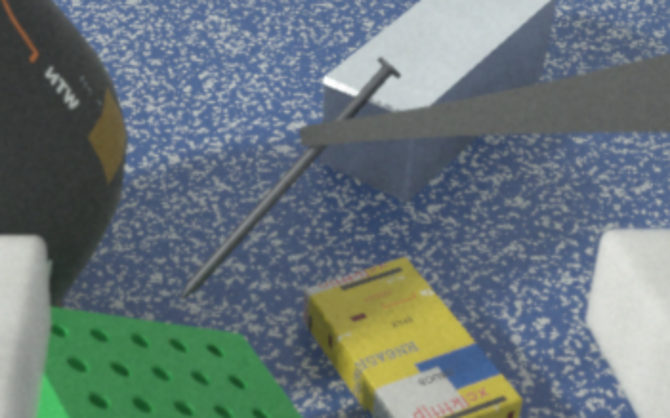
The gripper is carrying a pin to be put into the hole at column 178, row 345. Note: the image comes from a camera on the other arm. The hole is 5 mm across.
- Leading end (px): (180, 299)
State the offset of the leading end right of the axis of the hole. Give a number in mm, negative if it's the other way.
-6
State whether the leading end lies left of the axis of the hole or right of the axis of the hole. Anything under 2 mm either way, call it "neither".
Left
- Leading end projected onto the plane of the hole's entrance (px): (162, 329)
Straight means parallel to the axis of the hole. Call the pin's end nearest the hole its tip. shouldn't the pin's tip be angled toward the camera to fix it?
no
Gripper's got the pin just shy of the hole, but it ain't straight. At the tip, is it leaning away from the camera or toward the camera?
Toward
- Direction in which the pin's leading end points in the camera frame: [-0.66, 0.74, 0.15]
